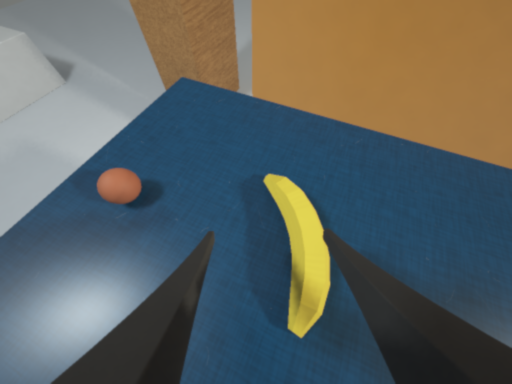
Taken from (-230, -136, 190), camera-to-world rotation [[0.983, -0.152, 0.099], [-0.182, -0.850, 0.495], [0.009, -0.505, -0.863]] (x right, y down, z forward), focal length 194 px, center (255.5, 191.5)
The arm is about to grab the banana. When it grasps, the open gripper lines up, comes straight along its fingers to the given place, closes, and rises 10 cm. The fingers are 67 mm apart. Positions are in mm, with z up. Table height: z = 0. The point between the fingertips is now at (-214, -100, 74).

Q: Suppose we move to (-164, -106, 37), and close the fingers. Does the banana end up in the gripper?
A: No
